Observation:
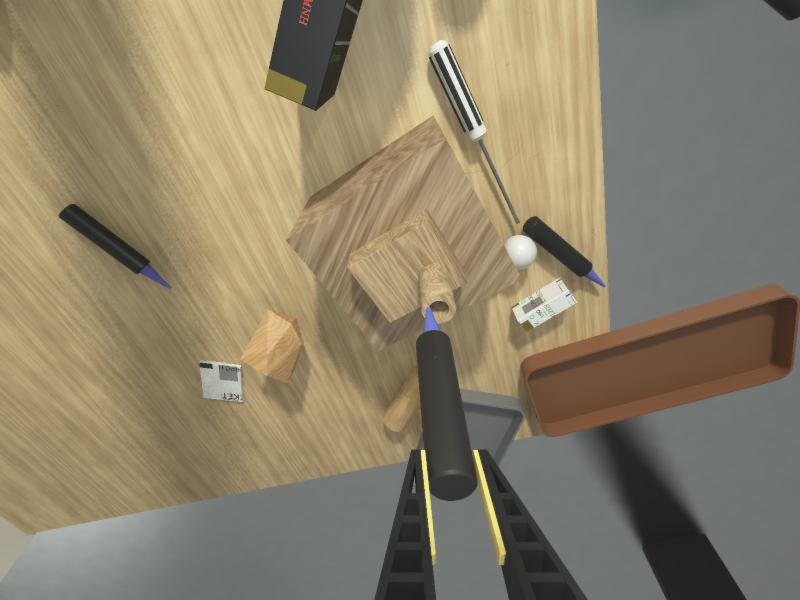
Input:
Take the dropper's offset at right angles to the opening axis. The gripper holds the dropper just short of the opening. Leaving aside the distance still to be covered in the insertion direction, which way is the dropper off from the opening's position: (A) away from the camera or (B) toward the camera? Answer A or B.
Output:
B
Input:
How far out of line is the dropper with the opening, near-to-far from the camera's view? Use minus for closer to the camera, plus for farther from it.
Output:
-7.0 mm
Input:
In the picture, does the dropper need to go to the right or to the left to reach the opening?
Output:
It needs to go to the right.
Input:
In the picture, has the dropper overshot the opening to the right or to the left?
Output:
It has overshot to the left.
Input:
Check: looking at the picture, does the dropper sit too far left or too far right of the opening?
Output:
Too far left
